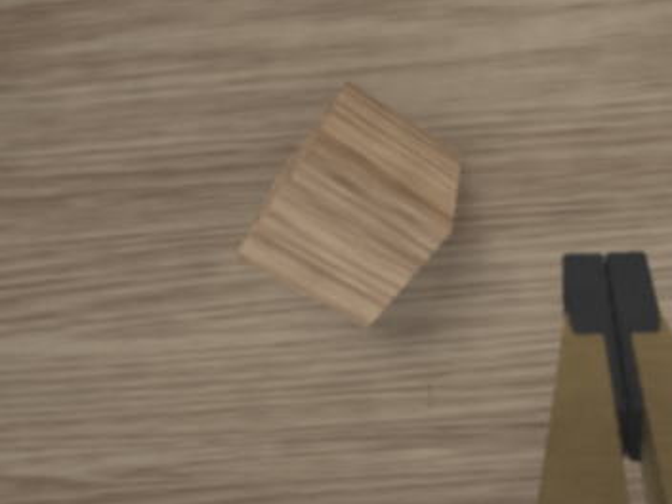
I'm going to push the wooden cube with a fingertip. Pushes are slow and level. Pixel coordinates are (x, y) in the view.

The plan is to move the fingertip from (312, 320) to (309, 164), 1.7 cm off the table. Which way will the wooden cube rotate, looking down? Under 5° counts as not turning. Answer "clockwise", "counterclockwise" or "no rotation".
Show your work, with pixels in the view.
In the view, it goes mostly up.
The center of mass is at (356, 201).
The push's line passes left of the center of mass.
Pushing up, left of the center of mass, turns it clockwise.
Answer: clockwise
